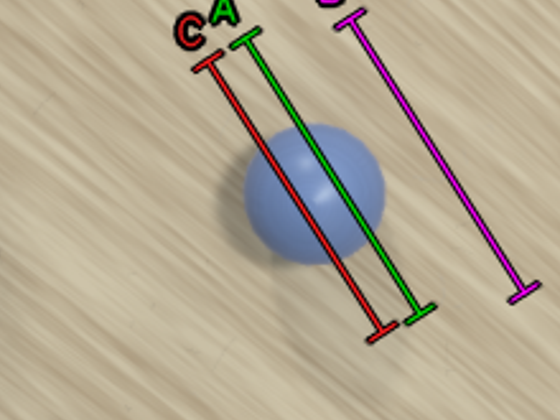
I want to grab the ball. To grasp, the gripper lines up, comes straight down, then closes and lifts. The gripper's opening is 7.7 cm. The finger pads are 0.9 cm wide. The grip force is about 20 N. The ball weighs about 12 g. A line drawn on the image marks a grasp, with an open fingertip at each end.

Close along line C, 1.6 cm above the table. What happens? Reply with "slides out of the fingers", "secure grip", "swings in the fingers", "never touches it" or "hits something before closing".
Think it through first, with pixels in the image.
Open fingertips: (207, 61) and (382, 332)
Way in: clear.
The fingers overlap it by 1.7 cm from their tips.
Width at the pads: 3.3 cm
Once gripped, the pads press on it head-on.
Weight: about 12 g
Center of mass: (314, 194), 0.4 cm horizontally from the middle of where it's gripped
The pads can hold that.
Answer: secure grip
